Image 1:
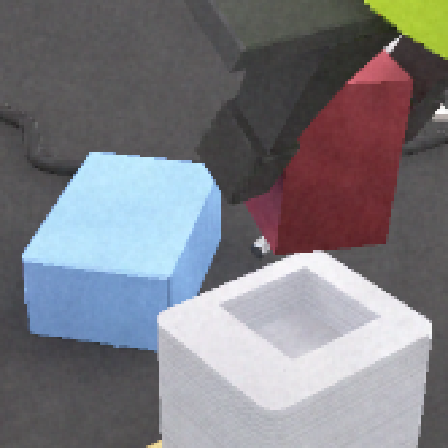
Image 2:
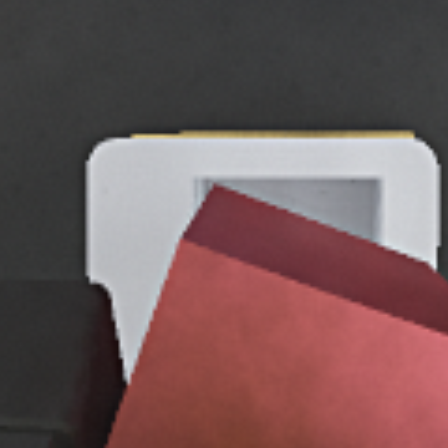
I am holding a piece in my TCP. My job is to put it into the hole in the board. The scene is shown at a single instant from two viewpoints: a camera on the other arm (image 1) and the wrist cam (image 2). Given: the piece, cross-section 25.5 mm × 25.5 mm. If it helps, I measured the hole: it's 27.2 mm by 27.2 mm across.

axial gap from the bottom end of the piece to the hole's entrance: 26.2 mm
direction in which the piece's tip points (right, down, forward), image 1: [-0.09, 0.84, 0.53]
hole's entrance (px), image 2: [287, 273]
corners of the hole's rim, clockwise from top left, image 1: [217, 304], [305, 266], [381, 316], [292, 360]
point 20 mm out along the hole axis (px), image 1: [302, 237]
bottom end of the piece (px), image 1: [310, 218]
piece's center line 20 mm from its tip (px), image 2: [286, 384]
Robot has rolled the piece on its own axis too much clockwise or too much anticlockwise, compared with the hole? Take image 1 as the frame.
clockwise
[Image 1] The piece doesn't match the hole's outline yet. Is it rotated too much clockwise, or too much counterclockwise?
It's rotated too much clockwise.
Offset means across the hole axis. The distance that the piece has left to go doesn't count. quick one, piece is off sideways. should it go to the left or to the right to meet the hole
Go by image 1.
to the left
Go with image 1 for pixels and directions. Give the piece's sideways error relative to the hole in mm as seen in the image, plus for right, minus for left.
+1.6 mm
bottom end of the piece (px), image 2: [281, 327]
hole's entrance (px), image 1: [299, 310]
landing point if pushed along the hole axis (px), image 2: [286, 290]
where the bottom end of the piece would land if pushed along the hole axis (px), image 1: [306, 316]
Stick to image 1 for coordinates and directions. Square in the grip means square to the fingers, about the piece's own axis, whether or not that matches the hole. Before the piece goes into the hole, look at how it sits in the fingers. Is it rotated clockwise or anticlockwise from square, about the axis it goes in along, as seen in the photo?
It's rotated clockwise from square.
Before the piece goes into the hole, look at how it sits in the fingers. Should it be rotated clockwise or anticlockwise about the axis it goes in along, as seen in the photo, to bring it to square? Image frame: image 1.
It should be rotated anticlockwise.
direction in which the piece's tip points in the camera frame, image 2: [-0.02, -0.10, 0.99]
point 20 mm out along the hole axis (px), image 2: [284, 296]
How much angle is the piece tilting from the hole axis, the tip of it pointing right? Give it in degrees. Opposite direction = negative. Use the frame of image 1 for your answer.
-4
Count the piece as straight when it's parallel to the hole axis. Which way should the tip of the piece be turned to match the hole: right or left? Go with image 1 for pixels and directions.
Right
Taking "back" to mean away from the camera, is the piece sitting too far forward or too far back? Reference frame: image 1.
too far forward
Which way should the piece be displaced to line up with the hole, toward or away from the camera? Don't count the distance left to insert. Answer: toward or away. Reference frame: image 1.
away
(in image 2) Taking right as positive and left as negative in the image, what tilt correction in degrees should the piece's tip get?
3°
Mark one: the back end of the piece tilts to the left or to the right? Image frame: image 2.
right
